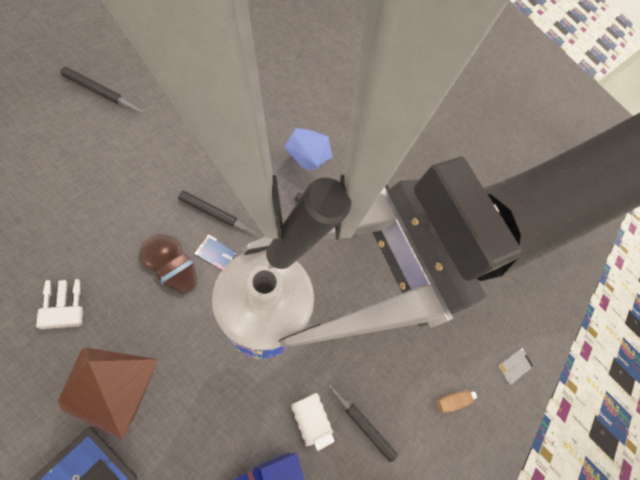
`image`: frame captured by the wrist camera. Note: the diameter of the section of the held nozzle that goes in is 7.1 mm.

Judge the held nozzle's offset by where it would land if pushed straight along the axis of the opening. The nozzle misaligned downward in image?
No
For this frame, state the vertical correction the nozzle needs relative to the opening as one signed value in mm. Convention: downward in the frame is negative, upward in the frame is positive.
-3.8 mm
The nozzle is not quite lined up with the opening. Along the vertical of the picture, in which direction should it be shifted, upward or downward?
Downward
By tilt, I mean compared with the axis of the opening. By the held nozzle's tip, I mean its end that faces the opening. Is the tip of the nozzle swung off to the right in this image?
No.
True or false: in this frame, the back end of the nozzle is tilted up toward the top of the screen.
False
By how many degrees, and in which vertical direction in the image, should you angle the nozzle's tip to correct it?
5.3° down
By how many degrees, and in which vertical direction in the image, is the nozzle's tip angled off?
5.3° up
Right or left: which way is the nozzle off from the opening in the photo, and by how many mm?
Right, 1.8 mm
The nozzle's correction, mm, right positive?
-1.8 mm
